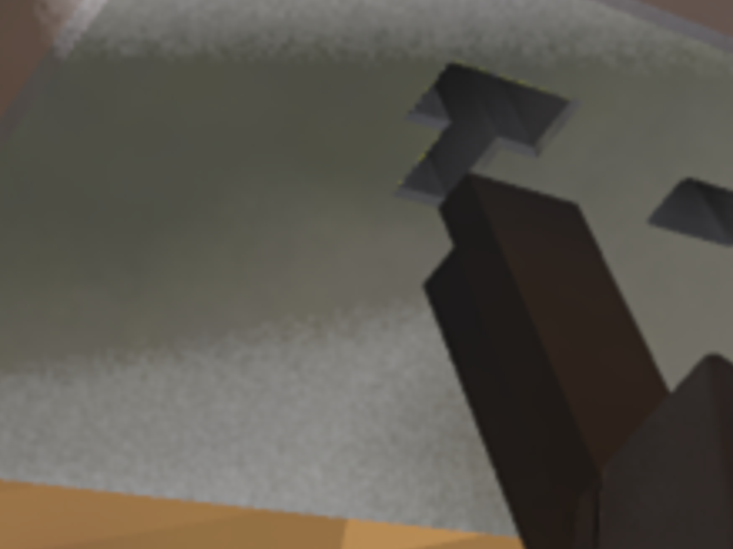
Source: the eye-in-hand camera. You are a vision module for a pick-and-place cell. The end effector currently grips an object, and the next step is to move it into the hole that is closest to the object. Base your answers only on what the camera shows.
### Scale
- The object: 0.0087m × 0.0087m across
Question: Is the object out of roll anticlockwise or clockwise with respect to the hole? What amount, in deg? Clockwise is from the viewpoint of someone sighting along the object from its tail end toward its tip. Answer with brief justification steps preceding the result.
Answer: Across its tip, its midline runs from [441, 278] to [517, 187]
Matched to the hole, that would run from [441, 278] to [516, 187]
So it's rolled about 1° clockwise
=> Clockwise, 1 degree

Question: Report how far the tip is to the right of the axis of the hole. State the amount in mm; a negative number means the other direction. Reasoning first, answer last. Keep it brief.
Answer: Tip at [478, 233], hole at [469, 142]
Gap along the axis ≈ 6.9 mm
Pushed straight in, it lands at [444, 153]
Its miss has a component of 27.5 px to the left
Scale that way ≈ 16.31 px/mm
Offset = 27.5 / 16.31 = 1.7 mm
=> -1.7

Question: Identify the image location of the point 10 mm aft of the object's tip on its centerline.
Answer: [535, 364]

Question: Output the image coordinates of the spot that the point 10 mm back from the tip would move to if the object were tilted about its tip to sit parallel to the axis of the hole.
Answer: [535, 364]
